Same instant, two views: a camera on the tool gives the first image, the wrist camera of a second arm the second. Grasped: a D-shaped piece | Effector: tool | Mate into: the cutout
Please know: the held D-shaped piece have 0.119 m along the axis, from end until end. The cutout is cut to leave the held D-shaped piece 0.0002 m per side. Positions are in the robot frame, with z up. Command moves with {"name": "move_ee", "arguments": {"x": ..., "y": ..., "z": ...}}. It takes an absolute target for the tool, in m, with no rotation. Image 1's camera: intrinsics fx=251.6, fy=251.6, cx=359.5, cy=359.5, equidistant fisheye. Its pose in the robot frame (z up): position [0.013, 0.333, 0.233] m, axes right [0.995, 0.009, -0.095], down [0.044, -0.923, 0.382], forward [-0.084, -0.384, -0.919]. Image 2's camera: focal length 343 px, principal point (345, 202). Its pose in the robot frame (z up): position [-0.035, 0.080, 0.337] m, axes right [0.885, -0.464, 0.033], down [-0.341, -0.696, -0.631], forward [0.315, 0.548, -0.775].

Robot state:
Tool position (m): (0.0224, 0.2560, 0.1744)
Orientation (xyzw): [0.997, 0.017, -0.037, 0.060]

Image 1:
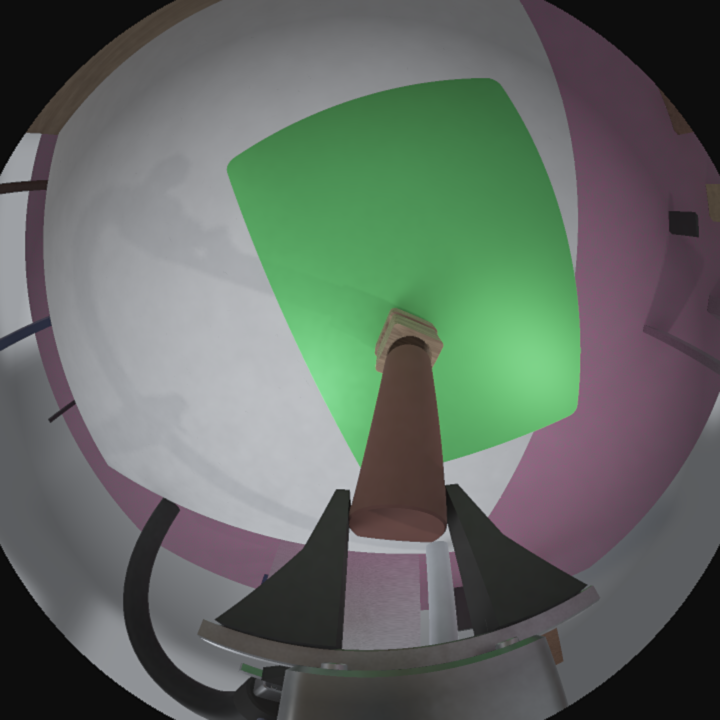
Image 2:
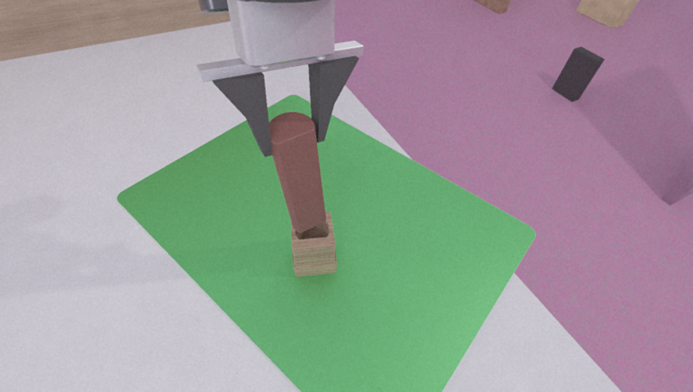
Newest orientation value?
[0.997, 0.017, -0.037, 0.060]
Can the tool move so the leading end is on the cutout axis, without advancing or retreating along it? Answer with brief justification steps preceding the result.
Now at (0.0224, 0.2560, 0.1744)
Move by (0.0025, -0.0003, 0.0000)
x: 0.0224 + 0.0025 = 0.0249
y: 0.2560 - 0.0003 = 0.2557
z: 0.1744 + 0.0000 = 0.1744
So: {"name": "move_ee", "arguments": {"x": 0.0249, "y": 0.2557, "z": 0.1744}}
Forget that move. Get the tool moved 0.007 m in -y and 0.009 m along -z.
{"name": "move_ee", "arguments": {"x": 0.0224, "y": 0.2490, "z": 0.1654}}
